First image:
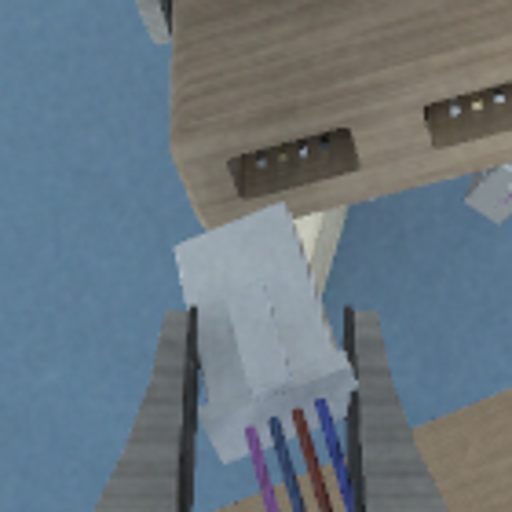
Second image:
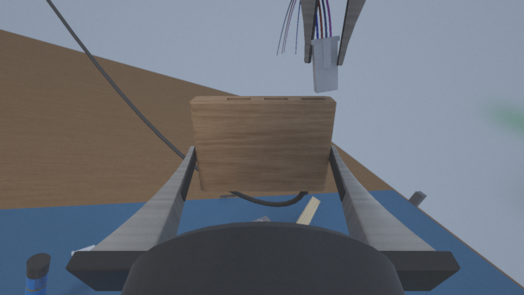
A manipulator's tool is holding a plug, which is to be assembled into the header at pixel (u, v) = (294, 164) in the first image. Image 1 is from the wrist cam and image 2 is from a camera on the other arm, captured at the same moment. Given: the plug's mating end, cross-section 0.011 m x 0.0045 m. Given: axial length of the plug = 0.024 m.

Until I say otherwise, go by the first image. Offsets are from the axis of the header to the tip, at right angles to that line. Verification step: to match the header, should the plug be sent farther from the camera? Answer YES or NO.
NO

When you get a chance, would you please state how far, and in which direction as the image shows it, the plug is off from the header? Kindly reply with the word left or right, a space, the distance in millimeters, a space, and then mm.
left 5.7 mm

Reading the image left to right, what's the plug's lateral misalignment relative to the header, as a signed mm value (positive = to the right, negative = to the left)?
-5.7 mm

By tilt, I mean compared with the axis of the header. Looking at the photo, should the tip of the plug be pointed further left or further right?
It should be pointed further right.

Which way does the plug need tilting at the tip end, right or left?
Right

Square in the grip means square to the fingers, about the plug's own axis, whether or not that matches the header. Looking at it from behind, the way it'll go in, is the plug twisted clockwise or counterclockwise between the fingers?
counterclockwise

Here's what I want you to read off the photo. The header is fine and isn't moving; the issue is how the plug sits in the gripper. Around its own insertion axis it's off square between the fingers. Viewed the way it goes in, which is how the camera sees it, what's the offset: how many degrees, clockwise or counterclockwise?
20 degrees counterclockwise

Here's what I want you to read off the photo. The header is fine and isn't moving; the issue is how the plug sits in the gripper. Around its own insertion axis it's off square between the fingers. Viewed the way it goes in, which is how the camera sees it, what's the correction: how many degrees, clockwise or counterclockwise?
20 degrees clockwise

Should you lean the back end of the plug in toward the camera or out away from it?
away

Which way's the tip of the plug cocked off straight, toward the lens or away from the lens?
Away

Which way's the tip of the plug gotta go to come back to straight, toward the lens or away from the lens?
Toward

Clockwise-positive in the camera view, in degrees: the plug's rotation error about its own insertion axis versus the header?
-3°
